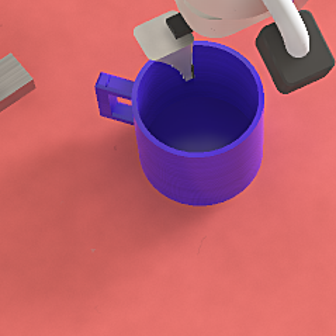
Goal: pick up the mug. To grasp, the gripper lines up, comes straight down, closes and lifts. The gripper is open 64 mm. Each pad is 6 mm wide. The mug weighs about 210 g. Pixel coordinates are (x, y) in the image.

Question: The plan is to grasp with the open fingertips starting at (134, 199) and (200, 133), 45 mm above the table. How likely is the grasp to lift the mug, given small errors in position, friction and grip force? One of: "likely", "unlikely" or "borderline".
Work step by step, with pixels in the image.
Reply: Way in: clear.
The fingers overlap it by 30 mm from their tips.
Width at the pads: 3 mm
Once gripped, the pads press on it head-on.
Weight: about 210 g
Center of mass: (192, 126), 41 mm horizontally from the middle of where it's gripped
The pads can hold that.
Answer: likely
